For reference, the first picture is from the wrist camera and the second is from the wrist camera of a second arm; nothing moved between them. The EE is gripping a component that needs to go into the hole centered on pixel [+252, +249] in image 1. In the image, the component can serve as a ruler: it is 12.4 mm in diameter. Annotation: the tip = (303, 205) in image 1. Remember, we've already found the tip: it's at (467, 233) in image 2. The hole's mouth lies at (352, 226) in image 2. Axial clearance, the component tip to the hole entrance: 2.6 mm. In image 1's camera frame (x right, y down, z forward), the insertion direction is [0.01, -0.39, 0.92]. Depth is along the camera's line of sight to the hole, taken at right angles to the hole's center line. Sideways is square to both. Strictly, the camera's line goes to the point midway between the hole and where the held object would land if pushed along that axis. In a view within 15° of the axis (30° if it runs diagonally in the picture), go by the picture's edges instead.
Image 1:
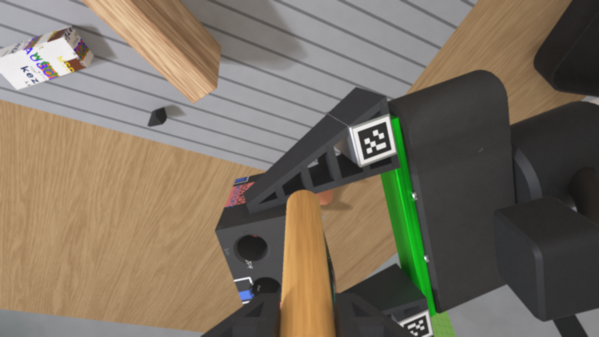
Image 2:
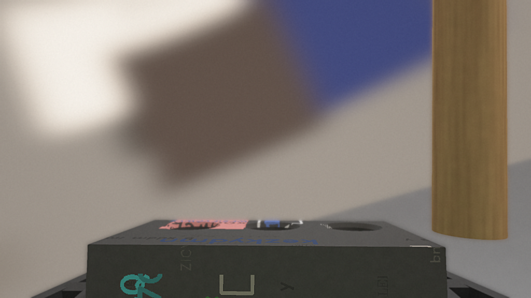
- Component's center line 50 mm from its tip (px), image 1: (306, 292)
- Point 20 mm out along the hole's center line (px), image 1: (244, 282)
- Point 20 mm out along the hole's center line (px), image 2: (351, 150)
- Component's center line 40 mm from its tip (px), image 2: (467, 23)
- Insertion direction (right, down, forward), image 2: [0.00, 1.00, -0.06]
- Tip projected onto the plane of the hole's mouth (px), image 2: (468, 247)
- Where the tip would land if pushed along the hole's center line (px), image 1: (303, 201)
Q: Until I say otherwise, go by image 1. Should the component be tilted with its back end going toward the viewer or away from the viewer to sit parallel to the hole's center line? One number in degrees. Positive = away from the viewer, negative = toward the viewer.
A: +1.6
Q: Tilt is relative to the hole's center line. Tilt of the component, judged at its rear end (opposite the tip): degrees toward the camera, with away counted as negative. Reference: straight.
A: 1.6°
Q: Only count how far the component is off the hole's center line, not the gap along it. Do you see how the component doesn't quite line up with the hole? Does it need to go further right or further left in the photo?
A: It needs to go further left.
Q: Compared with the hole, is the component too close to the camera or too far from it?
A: Too close
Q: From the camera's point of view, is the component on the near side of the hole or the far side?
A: The near side.
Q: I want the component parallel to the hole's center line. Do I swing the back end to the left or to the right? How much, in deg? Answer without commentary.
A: Left, 0.9°
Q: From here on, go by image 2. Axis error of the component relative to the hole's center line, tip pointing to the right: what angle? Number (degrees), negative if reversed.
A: -1.6
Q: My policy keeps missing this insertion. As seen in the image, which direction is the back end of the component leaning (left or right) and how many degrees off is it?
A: Right, 1.6 degrees
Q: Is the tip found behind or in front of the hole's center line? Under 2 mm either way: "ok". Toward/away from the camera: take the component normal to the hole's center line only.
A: In front
